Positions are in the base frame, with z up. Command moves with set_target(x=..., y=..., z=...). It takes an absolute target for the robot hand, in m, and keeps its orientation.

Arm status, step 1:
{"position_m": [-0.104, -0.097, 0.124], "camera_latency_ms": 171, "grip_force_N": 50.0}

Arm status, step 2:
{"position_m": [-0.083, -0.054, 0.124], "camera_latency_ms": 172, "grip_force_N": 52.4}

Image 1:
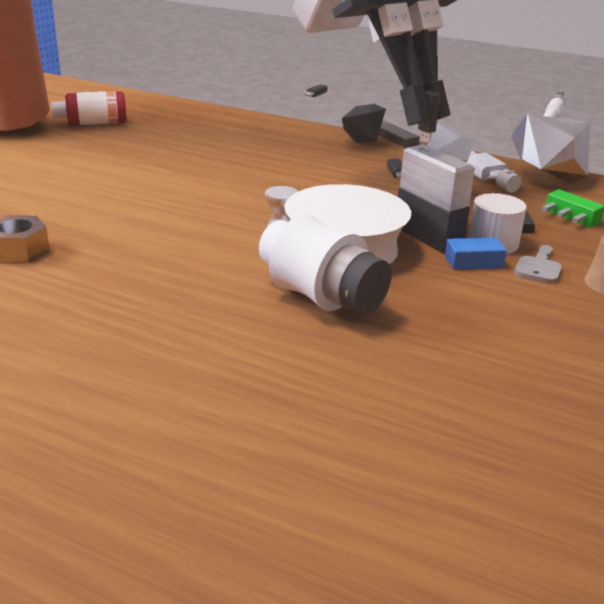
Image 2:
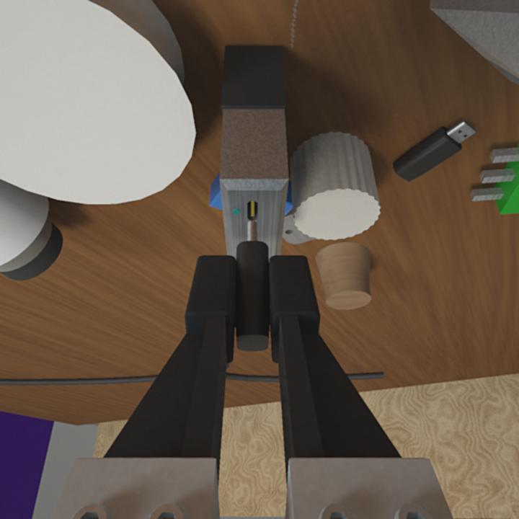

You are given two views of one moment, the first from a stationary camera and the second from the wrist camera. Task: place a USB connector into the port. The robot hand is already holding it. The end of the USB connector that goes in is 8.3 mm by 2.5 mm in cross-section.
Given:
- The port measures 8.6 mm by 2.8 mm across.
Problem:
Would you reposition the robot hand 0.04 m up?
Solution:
set_target(x=-0.083, y=-0.054, z=0.164)

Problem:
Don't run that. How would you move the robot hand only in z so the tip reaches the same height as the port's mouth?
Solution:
set_target(x=-0.083, y=-0.054, z=0.118)

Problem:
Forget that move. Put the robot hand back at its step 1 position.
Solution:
set_target(x=-0.104, y=-0.097, z=0.124)
